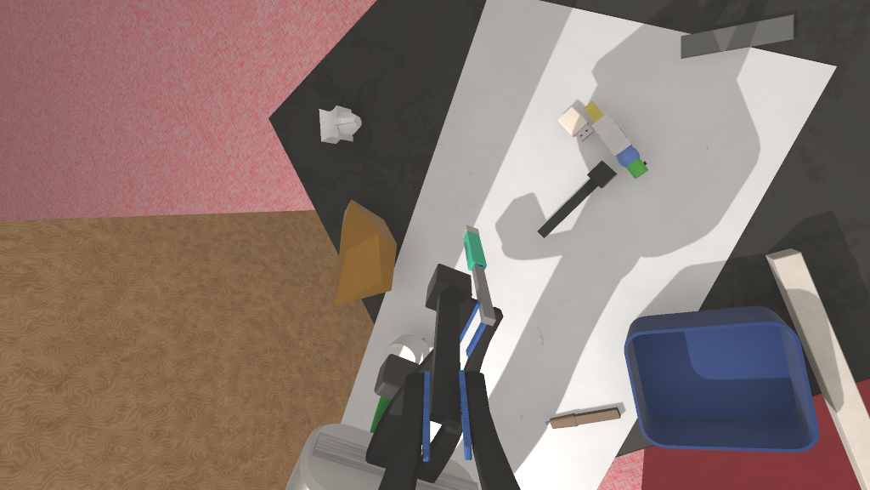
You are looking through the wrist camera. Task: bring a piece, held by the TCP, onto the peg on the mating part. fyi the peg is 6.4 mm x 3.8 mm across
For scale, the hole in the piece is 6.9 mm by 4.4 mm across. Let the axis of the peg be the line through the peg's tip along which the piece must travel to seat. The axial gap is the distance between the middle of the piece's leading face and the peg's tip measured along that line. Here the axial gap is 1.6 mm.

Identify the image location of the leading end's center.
(449, 281)

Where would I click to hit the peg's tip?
(488, 321)

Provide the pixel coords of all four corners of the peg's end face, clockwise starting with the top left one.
(484, 316), (495, 320), (492, 326), (481, 322)

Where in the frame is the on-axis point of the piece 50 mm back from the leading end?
(446, 345)

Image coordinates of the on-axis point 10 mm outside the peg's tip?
(490, 332)

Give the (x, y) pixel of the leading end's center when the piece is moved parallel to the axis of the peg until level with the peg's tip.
(449, 279)

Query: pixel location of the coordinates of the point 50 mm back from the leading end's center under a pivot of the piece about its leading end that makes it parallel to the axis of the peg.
(453, 345)

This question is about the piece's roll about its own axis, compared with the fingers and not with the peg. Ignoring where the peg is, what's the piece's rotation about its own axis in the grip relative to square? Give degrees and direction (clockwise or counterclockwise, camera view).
24° clockwise

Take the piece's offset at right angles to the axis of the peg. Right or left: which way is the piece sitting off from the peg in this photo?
left

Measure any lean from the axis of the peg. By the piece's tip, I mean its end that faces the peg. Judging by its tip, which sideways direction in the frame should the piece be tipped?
Left

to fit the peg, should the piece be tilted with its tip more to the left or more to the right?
left

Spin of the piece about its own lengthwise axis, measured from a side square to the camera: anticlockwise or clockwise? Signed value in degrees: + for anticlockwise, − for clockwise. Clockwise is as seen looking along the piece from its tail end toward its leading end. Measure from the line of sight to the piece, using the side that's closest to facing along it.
-21

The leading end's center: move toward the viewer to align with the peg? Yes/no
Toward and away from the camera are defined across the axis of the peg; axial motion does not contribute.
No

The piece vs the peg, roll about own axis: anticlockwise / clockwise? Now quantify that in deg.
0°
